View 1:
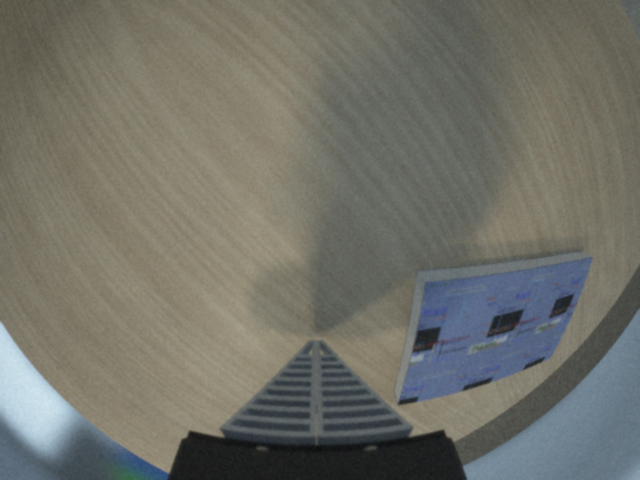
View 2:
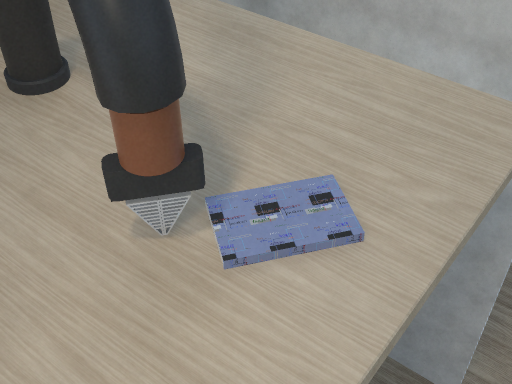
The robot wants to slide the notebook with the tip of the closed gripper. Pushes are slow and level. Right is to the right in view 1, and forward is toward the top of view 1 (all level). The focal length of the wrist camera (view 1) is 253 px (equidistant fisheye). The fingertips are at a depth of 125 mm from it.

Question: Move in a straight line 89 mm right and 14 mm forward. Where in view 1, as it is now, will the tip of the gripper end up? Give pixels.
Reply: (473, 311)

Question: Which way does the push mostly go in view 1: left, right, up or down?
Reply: right

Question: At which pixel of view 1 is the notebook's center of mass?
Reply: (508, 329)

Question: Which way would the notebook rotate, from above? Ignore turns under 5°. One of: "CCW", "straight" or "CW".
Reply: CW
